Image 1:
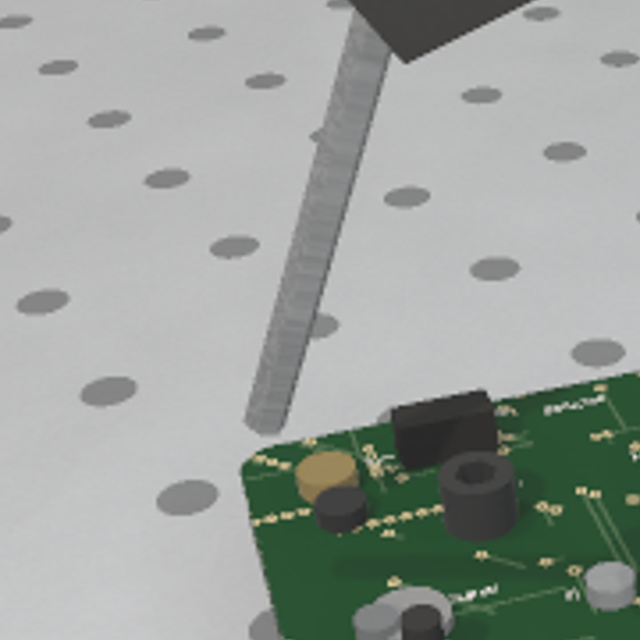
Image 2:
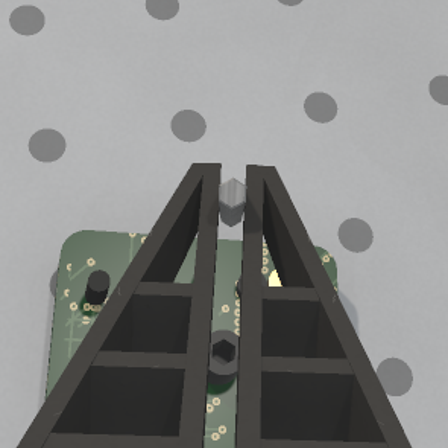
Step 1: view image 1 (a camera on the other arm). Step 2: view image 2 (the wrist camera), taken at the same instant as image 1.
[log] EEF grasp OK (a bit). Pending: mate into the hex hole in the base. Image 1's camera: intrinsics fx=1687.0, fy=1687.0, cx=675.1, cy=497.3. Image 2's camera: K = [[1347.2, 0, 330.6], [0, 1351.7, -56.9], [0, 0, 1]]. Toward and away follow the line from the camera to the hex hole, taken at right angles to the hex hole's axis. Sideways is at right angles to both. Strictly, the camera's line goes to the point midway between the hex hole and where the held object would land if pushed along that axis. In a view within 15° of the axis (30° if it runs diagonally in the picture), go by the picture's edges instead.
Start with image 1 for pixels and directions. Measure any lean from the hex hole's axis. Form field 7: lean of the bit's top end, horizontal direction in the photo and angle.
Right, 20.7°
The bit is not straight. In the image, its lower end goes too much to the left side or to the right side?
left
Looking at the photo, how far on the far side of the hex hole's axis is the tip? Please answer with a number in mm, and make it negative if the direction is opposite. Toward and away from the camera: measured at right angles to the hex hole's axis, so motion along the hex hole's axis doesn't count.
-3
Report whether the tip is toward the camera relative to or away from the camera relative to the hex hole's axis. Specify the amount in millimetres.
Toward, 3 mm
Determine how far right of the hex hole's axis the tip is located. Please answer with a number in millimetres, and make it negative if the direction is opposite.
-17
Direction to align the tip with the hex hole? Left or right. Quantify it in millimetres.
Right, 17 mm
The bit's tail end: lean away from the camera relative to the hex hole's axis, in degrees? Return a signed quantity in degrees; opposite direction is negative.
-6.1
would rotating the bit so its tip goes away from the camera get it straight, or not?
no
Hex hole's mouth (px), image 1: (476, 472)
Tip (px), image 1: (263, 425)
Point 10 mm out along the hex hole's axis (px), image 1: (465, 377)
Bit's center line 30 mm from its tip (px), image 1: (352, 105)
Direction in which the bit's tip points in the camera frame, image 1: [-0.35, 0.74, 0.57]
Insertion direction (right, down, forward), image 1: [0.02, 0.81, 0.59]
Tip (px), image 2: (231, 215)
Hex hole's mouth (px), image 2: (223, 352)
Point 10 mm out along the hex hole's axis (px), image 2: (234, 330)
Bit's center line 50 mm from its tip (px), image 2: (232, 196)
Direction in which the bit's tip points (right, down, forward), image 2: [-0.07, 0.24, 0.97]
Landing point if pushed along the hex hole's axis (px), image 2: (221, 239)
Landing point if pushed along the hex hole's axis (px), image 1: (282, 520)
